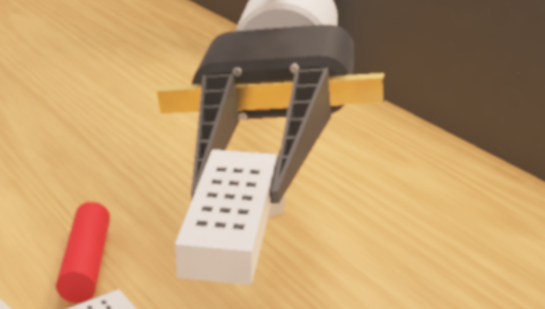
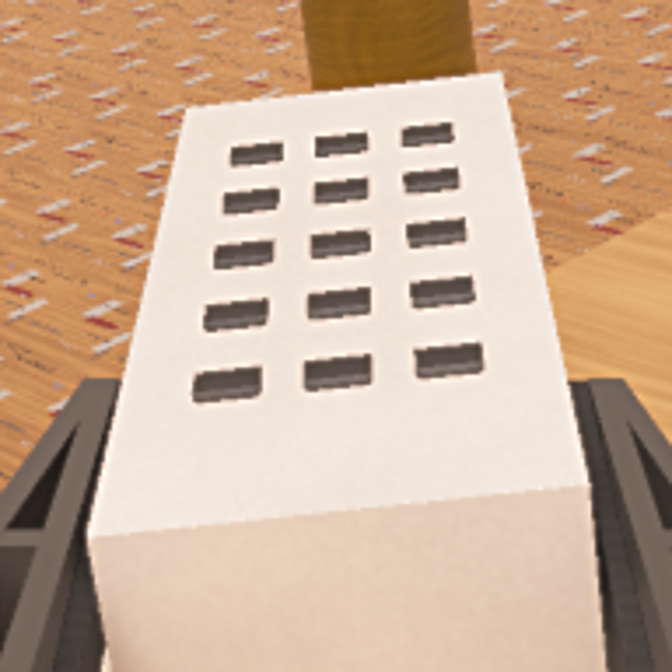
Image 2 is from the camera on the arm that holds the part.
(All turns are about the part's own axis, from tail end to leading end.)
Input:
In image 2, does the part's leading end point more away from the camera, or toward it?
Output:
Away
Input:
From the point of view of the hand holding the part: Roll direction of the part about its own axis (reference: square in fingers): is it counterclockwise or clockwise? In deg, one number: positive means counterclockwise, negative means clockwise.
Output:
7
